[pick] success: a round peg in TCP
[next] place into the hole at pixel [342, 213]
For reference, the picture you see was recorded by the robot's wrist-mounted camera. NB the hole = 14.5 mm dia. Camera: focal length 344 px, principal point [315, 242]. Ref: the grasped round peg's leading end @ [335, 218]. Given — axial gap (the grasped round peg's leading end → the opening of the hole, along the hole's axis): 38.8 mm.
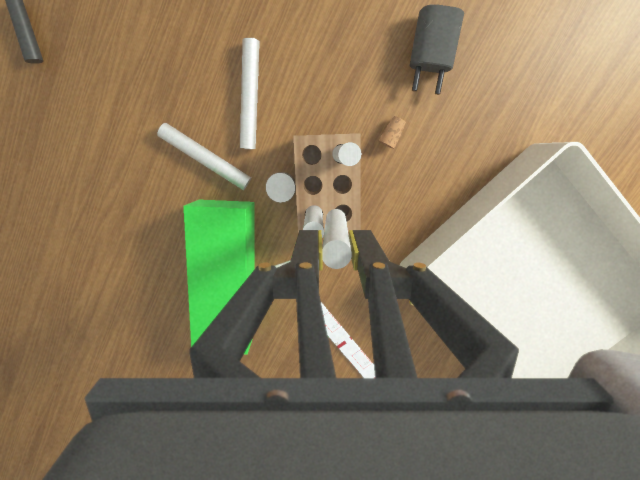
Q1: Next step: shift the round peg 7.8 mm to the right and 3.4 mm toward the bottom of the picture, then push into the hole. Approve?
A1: No. Swing the round peg's back end 3° to the right, pivoting on its tip. Then make that move, and push it straight in.
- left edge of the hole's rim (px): [333, 213]
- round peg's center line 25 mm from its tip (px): [335, 226]
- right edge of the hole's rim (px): [352, 213]
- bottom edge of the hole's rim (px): [342, 222]
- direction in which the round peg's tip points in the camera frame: [0.05, -0.26, 0.97]
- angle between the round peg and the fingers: 7°
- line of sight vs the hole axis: 11°
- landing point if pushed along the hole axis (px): [333, 209]
